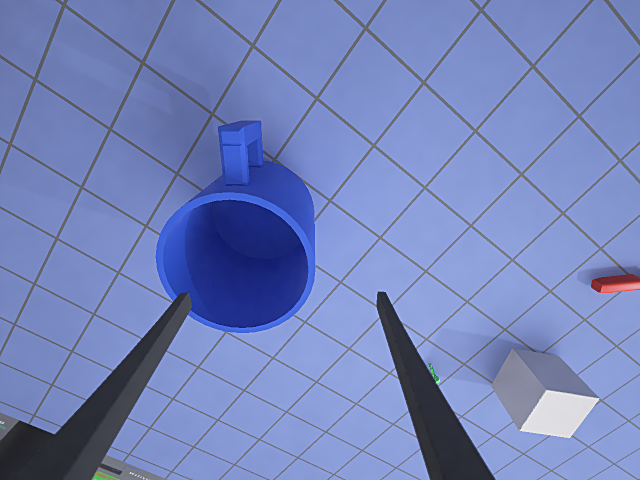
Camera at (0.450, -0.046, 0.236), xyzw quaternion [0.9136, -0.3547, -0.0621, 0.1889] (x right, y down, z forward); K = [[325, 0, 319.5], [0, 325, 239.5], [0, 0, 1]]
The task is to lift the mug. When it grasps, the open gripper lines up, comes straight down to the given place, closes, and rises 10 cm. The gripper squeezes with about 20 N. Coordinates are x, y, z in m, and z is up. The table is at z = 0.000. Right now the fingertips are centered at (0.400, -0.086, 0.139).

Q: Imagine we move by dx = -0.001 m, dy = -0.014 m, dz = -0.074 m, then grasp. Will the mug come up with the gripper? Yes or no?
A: Yes
